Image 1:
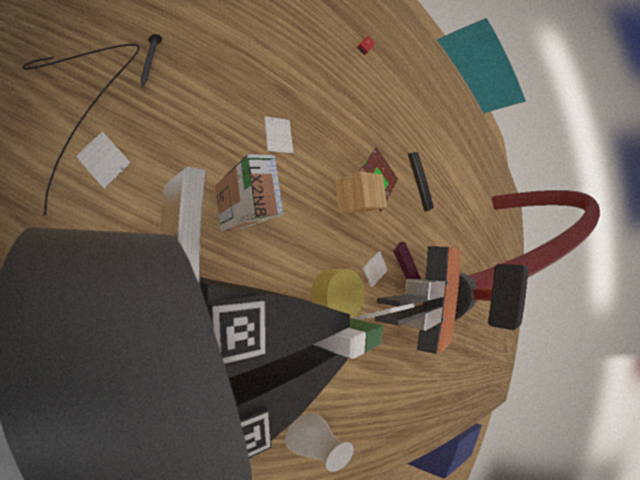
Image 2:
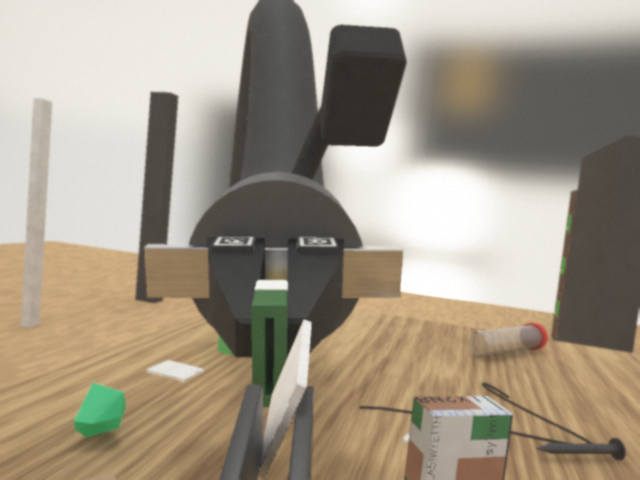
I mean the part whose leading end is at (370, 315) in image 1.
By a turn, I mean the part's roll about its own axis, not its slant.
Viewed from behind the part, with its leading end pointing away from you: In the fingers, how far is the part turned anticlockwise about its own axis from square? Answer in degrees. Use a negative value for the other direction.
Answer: -21
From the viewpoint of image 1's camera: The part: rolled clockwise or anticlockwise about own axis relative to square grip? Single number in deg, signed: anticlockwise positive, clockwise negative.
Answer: 21
